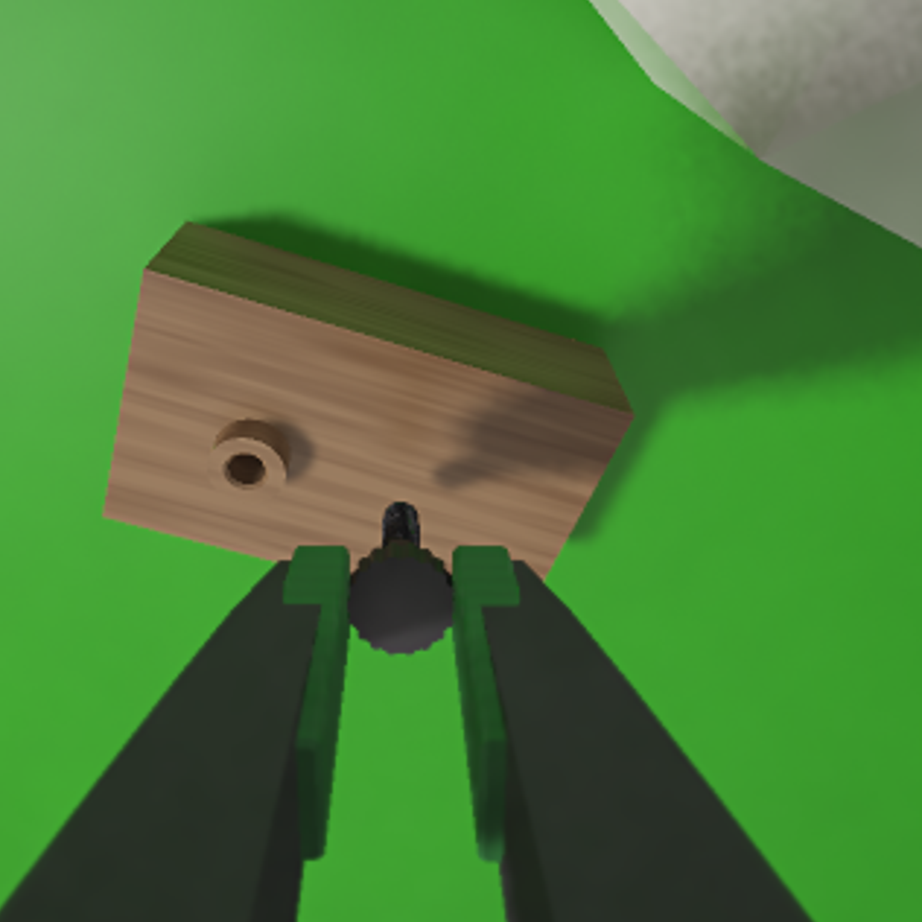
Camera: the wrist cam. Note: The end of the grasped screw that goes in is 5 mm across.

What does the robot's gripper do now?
Swing the grasped screw's tail end 14.3 deg away from the camera, pivoting on its tip. Shift the grasped screw 22.2 mm left. Then guide it straight in.
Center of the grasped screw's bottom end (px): [400, 517]
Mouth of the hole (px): [245, 471]
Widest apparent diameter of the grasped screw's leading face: 35 px
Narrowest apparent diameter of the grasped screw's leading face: 32 px
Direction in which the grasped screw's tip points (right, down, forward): [0.02, -0.25, 0.97]
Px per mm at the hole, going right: 7.2
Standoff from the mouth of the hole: 4.2 mm
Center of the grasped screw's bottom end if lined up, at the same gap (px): [239, 489]
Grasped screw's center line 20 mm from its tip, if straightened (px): [397, 626]
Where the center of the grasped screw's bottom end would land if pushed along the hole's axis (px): [401, 498]
